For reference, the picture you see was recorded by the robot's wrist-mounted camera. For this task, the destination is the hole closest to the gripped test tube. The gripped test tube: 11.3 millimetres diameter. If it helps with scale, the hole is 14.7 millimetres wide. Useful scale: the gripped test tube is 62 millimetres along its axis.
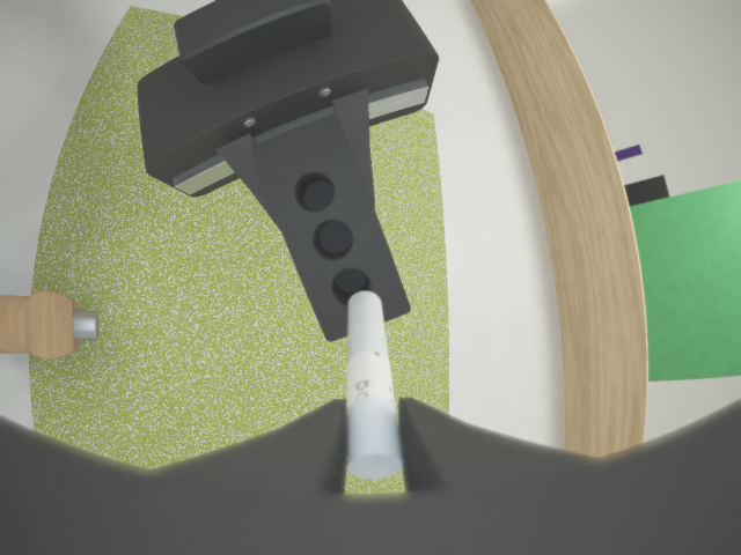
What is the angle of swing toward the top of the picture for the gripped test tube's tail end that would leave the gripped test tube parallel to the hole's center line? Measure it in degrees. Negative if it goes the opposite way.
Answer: 20.0
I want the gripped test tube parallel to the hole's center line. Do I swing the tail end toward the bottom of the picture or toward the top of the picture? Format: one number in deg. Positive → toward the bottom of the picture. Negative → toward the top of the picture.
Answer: -20.0
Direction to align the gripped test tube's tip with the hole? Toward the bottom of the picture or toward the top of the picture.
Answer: Up
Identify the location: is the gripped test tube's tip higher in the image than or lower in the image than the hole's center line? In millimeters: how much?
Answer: Lower, 3.2 mm
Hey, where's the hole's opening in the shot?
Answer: [351, 287]
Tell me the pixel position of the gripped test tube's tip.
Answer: [364, 303]
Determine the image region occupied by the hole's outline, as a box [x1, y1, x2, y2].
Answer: [331, 268, 370, 306]
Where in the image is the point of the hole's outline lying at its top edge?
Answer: [351, 268]
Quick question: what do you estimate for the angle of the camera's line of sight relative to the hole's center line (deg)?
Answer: 11.0°
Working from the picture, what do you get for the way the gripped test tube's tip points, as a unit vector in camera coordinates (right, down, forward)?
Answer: [-0.05, -0.49, 0.87]
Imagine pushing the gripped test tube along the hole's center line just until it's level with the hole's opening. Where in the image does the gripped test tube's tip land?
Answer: [363, 296]
